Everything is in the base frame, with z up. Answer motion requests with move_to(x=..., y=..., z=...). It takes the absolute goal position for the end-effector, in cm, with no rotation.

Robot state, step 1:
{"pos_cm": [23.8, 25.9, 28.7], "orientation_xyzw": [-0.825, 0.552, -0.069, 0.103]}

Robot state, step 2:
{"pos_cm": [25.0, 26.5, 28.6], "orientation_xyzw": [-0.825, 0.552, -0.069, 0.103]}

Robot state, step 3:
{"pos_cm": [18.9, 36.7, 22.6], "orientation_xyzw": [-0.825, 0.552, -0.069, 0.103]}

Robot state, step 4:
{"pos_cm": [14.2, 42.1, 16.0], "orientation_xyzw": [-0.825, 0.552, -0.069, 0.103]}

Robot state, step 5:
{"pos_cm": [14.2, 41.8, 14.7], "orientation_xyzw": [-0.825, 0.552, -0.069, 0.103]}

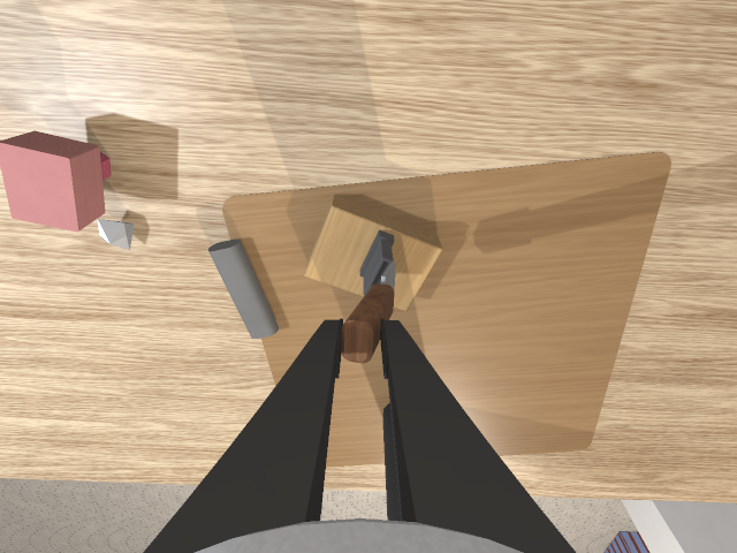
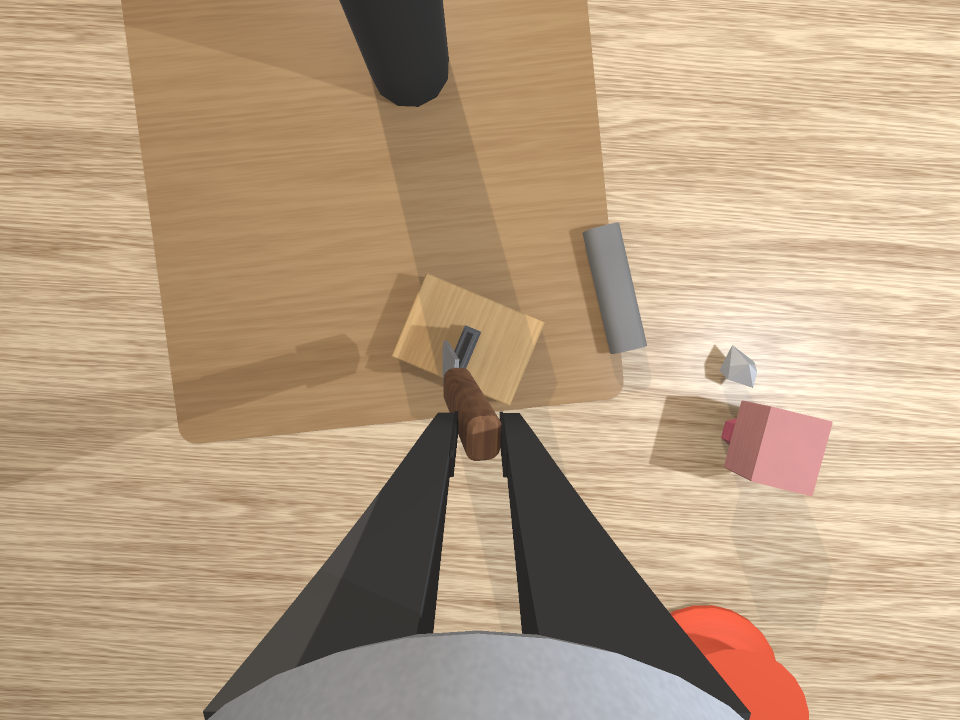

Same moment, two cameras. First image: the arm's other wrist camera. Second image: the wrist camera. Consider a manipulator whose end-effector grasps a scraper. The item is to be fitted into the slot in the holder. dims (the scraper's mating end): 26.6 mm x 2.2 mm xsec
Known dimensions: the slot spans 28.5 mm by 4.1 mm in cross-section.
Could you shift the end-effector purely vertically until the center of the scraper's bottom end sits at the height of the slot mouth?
move_to(x=14.2, y=41.8, z=14.4)
